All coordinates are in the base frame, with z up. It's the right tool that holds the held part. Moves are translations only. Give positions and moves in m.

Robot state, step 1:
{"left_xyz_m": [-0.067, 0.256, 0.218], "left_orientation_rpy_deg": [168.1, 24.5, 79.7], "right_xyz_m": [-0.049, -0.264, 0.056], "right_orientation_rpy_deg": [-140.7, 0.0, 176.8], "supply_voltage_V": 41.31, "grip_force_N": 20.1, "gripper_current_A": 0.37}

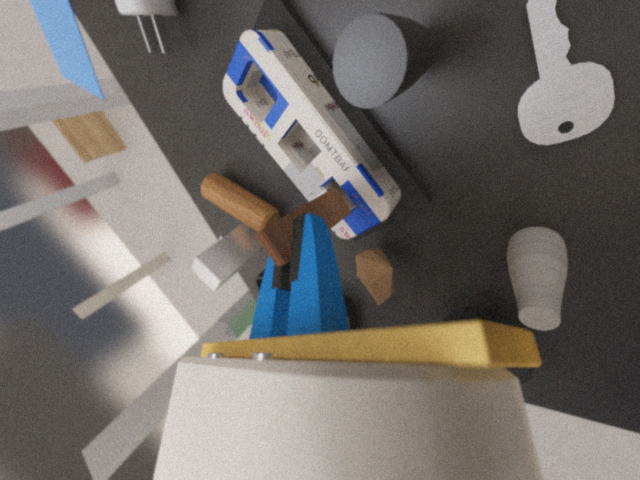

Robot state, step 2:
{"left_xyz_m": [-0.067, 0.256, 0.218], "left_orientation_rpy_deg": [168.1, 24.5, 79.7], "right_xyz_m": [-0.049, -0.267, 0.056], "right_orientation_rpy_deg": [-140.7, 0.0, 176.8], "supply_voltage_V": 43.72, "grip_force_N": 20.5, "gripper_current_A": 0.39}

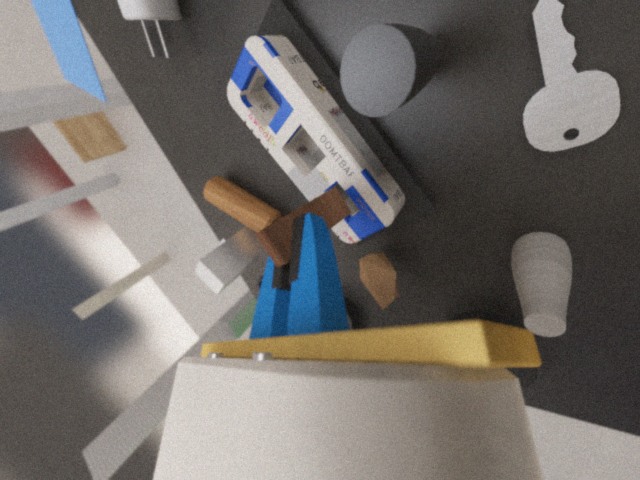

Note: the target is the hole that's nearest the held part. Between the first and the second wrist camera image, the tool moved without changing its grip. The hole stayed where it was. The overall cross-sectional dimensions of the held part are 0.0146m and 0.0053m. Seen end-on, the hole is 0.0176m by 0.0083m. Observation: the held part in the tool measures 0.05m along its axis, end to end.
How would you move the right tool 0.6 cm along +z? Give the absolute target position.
[-0.049, -0.267, 0.062]
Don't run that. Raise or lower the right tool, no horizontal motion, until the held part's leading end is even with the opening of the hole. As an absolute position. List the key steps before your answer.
Now at [-0.049, -0.267, 0.056]
Move by [0.000, 0.000, -0.001]
x: -0.049 + 0.000 = -0.049
y: -0.267 + 0.000 = -0.267
z: 0.056 - 0.001 = 0.055
Answer: [-0.049, -0.267, 0.055]
